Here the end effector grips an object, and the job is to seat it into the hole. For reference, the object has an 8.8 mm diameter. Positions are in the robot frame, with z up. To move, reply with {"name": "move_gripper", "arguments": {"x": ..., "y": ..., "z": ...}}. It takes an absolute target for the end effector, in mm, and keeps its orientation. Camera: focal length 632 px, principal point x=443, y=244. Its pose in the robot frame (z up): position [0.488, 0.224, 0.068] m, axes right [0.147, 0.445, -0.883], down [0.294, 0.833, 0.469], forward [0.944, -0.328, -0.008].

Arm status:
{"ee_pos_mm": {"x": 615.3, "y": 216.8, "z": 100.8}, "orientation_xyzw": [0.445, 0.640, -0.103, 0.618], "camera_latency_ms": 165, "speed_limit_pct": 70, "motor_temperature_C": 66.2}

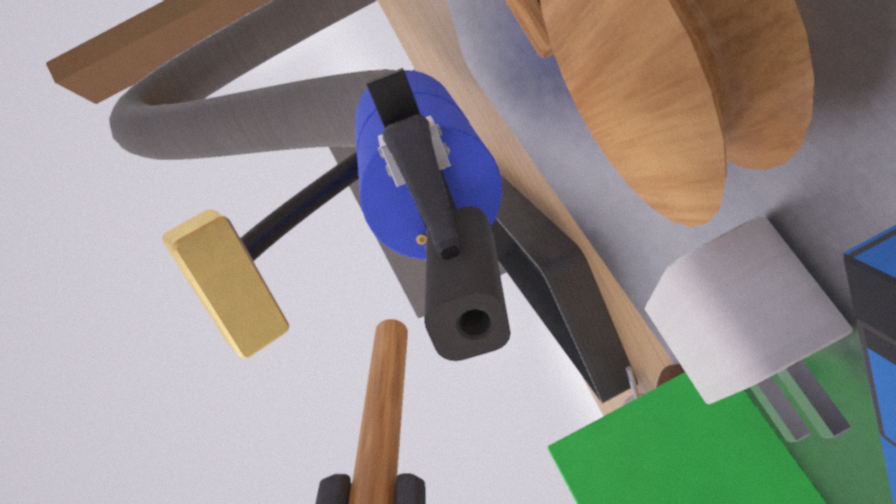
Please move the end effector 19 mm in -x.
{"name": "move_gripper", "arguments": {"x": 596.3, "y": 216.8, "z": 100.8}}
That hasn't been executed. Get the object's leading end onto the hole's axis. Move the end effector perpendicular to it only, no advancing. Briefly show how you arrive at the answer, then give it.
Now at {"x": 615.3, "y": 216.8, "z": 100.8}
Move by {"x": 6.9, "y": 12.8, "z": -18.1}
x: 615.3 + 6.9 = 622.2
y: 216.8 + 12.8 = 229.6
z: 100.8 - 18.1 = 82.7
=> {"name": "move_gripper", "arguments": {"x": 622.2, "y": 229.6, "z": 82.7}}
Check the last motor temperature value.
66.2 C
